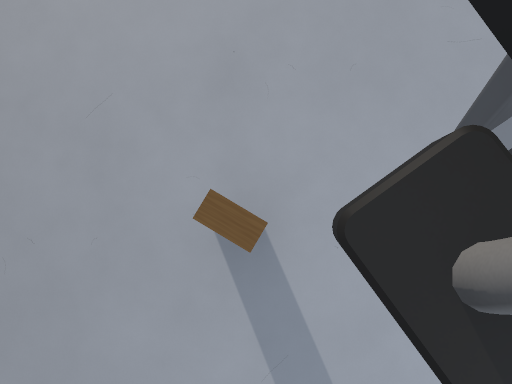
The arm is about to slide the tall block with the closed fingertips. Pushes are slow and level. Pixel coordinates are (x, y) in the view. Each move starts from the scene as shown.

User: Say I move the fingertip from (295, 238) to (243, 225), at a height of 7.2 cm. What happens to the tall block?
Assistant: It starts to tip over.

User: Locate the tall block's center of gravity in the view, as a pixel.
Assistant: (234, 223)

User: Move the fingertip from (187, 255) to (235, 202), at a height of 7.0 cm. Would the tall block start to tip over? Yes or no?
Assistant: Yes
